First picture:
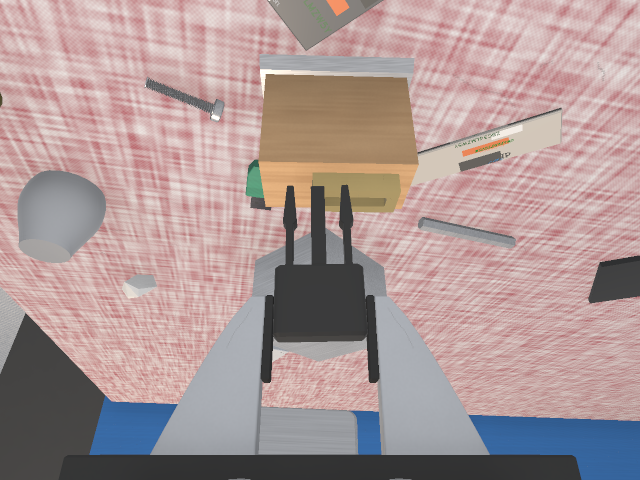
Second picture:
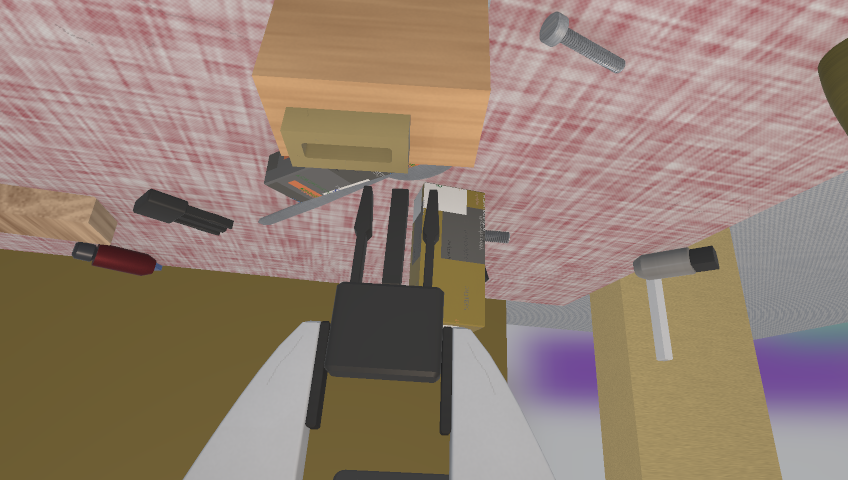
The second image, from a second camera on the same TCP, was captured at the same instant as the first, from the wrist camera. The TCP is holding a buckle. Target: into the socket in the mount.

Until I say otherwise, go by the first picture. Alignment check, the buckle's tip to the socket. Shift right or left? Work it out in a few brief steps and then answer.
Tip at (317, 189), socket at (354, 201)
Gap along the axis ≈ 3.3 mm
Pushed straight in, it lands at (317, 182)
Its miss has a component of 36.6 px left
Scale that way ≈ 2.74 px/mm
Offset = 36.6 / 2.74 = 13.4 mm
=> right

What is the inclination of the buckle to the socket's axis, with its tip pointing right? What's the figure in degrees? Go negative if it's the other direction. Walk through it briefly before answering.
Tip at (317, 189)
50 mm back along its center line: (320, 332)
If it were straight, that would be at (317, 332)
The difference has a component of 3.0 px right
At about 3.42 px/mm, that's 3.0 / 3.42 = 0.9 mm
Its tail end leans asin(0.9 / 50) = 1° that way, so its tip points left
=> -1

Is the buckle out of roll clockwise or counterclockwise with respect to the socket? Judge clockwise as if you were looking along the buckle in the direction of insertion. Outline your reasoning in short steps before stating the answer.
Across its tip, its midline runs from (287, 190) to (347, 189)
Matched to the socket, that would run from (287, 189) to (347, 190)
So it's rolled about 2° counterclockwise
=> counterclockwise

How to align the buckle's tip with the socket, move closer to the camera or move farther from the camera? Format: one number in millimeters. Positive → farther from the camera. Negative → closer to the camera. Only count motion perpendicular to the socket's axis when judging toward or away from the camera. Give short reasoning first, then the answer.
The first picture: tip at (317, 189), socket at (354, 201)
The second picture: tip at (401, 193), socket at (347, 153)
Let g be the gap along the axis, d the offset away from the first picture's camera, and s the offset to the right in the first picture
s ≈ -13.4 mm
In the first picture it looks -4.9 mm out along the axis: 0.85 g + 0.53 d + 0.03 s = -4.9
In the second picture it looks 8.4 mm out along the axis: 0.79 g - 0.59 d + 0.17 s = 8.4
Solving: g = 3.3 mm, d = -13.7 mm
=> 13.7
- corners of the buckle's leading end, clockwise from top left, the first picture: (286, 185), (348, 184), (347, 194), (287, 195)
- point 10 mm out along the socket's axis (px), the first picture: (355, 224)
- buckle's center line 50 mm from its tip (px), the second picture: (383, 368)
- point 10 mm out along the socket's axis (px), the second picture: (342, 184)
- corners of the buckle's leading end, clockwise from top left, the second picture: (363, 185), (437, 189), (437, 200), (365, 196)
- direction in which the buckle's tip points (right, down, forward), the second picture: [0.06, -0.89, 0.46]
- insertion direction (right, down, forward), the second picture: [0.04, -0.88, 0.46]
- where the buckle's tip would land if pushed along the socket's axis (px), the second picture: (401, 183)
